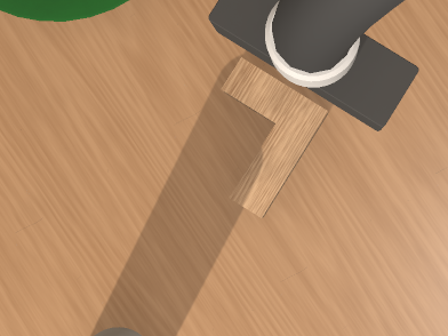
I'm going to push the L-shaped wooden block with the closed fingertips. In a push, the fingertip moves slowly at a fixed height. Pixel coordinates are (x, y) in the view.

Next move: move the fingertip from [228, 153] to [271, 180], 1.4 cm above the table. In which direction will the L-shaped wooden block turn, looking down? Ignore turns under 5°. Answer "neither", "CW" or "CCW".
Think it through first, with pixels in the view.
In the view, it goes mostly right.
The center of mass is at [272, 133].
The push's line passes below the center of mass.
Pushing right, below the center of mass, turns it counterclockwise.
Answer: CCW
